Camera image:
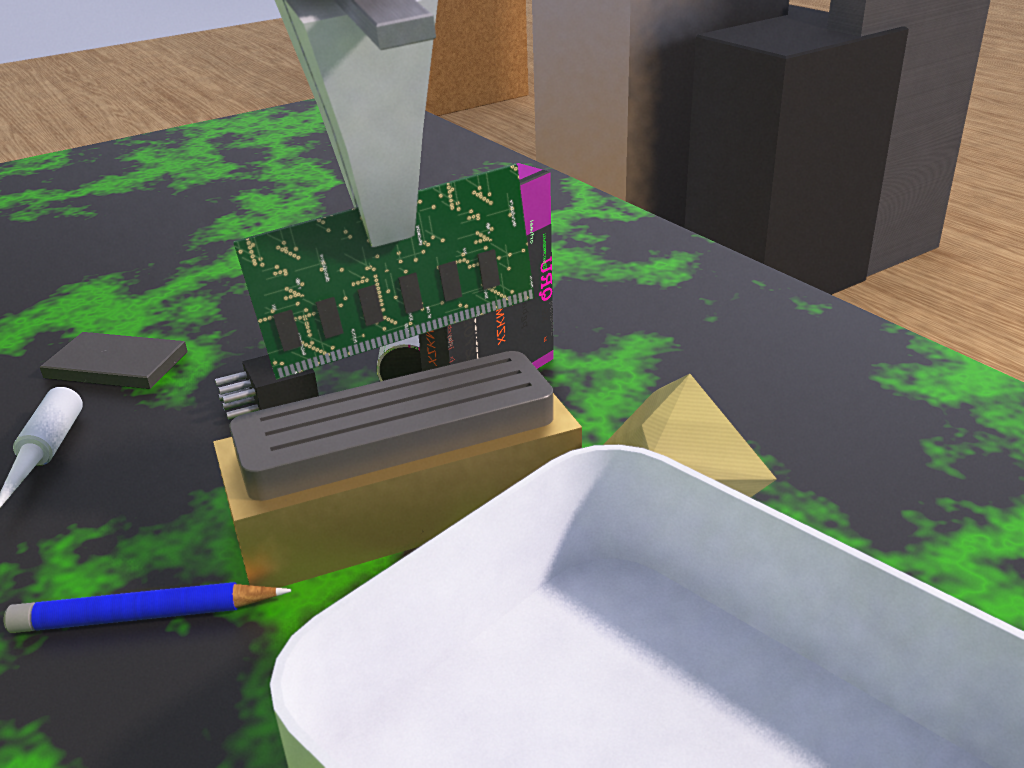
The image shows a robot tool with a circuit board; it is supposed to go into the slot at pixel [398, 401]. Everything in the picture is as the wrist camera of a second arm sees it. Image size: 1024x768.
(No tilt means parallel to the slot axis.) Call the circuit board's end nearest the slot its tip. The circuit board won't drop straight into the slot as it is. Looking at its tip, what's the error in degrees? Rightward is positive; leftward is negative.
+5°
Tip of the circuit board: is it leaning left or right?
Right.
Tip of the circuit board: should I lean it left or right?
Left.
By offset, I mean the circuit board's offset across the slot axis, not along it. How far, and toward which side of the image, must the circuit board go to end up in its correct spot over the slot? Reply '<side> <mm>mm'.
left 6.3mm
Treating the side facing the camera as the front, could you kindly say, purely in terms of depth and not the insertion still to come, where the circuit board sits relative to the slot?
Behind it
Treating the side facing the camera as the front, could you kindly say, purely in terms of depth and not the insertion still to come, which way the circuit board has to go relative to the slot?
Toward the front
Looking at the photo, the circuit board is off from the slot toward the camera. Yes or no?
No
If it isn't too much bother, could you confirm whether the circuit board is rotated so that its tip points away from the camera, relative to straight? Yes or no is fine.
Yes
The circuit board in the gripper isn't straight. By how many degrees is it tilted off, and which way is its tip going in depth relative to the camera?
2°, tip away from the camera
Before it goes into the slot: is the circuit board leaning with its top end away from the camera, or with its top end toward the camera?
toward
